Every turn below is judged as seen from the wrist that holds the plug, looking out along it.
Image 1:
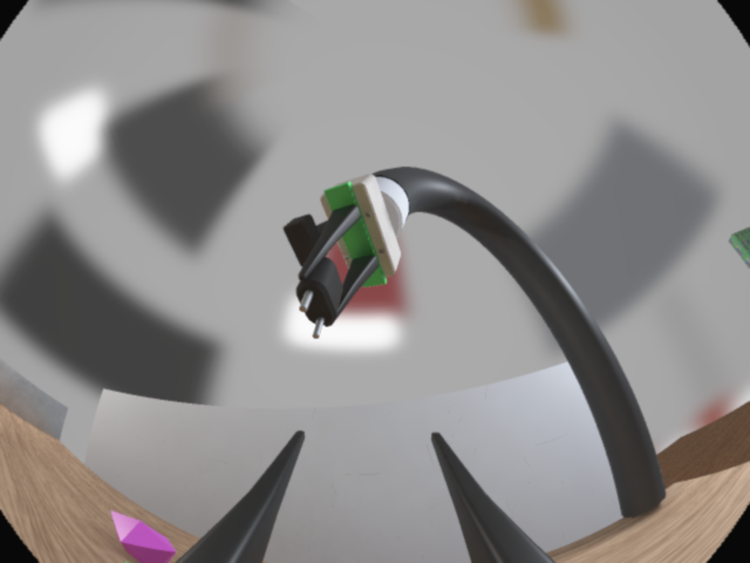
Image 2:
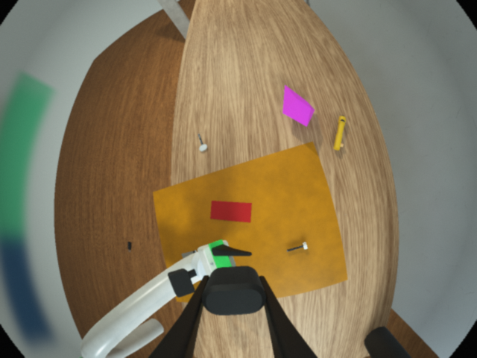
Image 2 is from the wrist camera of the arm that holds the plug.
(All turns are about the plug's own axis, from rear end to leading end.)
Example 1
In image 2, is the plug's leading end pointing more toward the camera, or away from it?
away
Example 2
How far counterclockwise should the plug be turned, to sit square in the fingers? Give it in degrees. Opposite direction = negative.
-4.8
